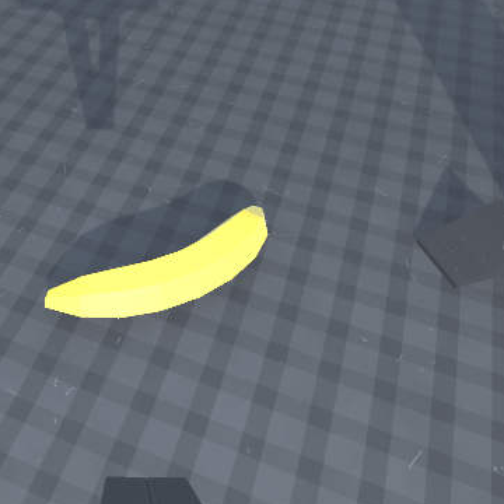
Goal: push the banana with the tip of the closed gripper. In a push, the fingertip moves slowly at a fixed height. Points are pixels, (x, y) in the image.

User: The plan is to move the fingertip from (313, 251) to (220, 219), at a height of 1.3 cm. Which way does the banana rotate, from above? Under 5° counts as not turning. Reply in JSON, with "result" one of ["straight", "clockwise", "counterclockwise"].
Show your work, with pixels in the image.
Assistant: In the image, it goes mostly left.
The center of mass is at (178, 269).
The push's line passes above the center of mass.
Pushing left, above the center of mass, turns it counterclockwise.
Answer: {"result": "counterclockwise"}
